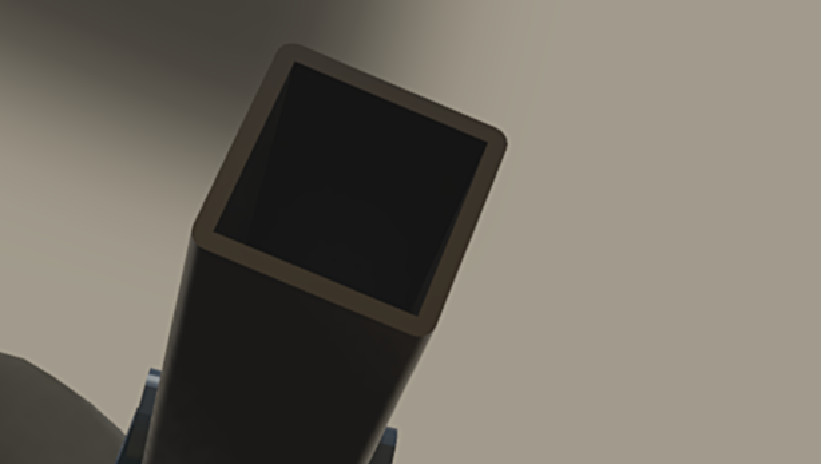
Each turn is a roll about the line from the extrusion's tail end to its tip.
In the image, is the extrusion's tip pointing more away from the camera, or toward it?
toward
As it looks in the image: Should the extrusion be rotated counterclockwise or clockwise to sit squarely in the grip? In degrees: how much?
9° counterclockwise
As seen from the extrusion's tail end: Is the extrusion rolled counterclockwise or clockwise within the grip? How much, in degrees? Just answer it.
9° counterclockwise
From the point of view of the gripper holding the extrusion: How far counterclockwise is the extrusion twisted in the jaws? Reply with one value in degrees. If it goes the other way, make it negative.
+9
